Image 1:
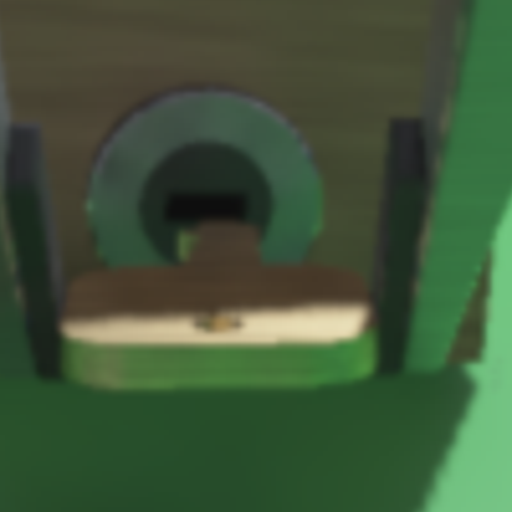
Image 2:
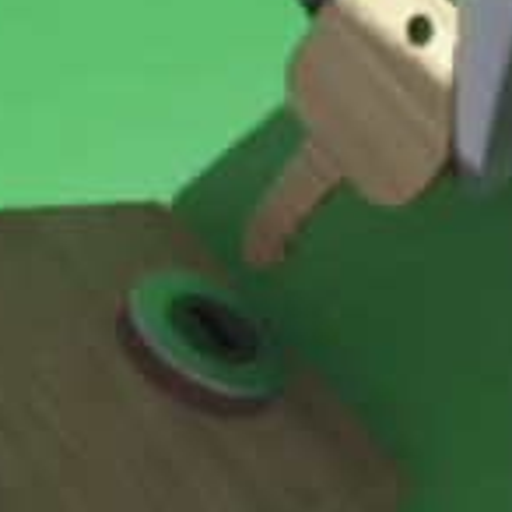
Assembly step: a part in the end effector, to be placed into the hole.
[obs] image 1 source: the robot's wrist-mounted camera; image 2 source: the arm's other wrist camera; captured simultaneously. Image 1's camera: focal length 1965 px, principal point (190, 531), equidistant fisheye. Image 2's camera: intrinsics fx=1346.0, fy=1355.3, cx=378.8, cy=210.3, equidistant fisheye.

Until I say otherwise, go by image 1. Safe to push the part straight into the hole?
No. Tilt the part's back end 6.3° to the right, pivoting on its tip. Twist it 3.8° clockwise, as seen from its back end. Then guide it straight in.
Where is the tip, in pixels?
(216, 234)
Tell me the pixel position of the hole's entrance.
(206, 207)
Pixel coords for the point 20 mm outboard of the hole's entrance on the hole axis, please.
(230, 256)
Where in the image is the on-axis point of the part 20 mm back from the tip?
(217, 287)
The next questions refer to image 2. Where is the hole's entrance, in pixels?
(213, 328)
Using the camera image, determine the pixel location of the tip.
(254, 262)
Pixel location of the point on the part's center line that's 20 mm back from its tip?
(340, 146)
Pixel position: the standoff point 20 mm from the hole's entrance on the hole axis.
(284, 208)
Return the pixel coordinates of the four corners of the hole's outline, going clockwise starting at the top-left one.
(186, 308), (203, 306), (240, 349), (224, 352)
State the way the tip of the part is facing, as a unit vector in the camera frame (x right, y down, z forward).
[-0.55, 0.70, 0.46]
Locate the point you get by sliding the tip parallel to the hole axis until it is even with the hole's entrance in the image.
(214, 330)
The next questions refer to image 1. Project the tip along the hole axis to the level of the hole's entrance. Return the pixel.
(203, 207)
